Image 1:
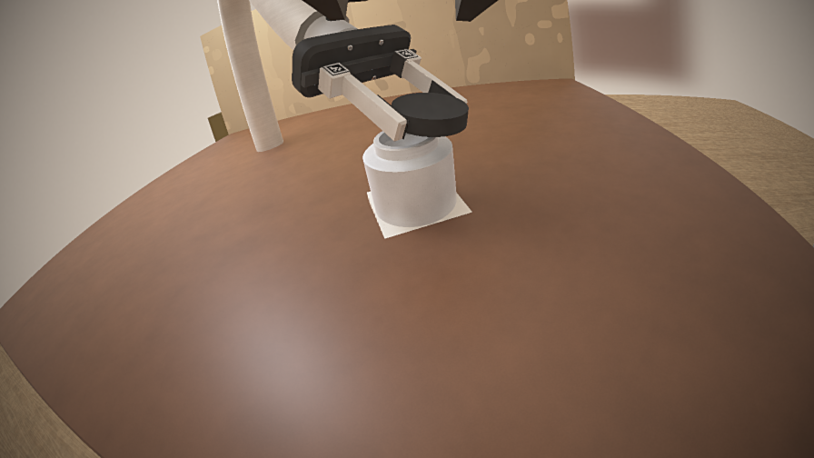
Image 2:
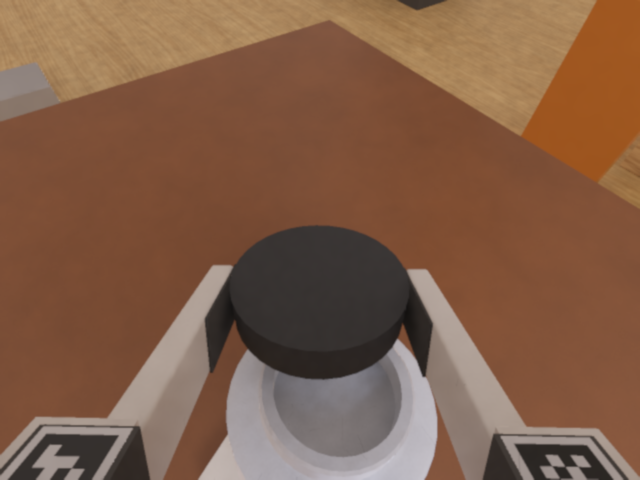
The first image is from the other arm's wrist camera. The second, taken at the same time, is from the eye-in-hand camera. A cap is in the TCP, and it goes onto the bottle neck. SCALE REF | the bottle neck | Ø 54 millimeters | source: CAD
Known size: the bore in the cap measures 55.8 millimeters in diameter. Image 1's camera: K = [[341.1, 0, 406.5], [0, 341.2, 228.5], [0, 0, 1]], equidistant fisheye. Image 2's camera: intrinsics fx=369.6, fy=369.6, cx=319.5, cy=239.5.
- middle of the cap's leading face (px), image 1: (429, 121)
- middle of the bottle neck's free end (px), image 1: (404, 135)
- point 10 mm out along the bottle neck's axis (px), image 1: (403, 124)
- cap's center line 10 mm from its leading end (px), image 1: (429, 109)
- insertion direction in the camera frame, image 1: [0.14, 0.77, 0.62]
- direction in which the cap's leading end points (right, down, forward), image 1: [-0.01, 0.75, 0.66]
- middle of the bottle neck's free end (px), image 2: (337, 384)
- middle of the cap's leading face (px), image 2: (319, 304)
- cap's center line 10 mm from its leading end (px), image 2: (319, 284)
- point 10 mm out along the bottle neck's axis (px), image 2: (341, 371)
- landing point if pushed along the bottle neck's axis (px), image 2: (315, 325)
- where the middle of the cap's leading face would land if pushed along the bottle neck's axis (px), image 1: (431, 137)
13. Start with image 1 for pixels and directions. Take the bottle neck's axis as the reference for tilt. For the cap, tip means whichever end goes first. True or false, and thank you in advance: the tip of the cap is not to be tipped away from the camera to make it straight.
True
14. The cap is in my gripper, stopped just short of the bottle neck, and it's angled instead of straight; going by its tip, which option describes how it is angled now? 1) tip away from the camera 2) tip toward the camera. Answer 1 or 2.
1
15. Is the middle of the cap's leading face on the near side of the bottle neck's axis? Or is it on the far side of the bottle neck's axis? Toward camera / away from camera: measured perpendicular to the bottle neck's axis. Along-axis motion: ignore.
near side
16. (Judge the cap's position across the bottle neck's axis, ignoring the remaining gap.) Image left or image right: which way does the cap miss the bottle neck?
Image right
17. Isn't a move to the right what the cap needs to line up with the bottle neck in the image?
No
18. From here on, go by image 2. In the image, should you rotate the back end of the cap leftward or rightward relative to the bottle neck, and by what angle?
Rightward, 6°
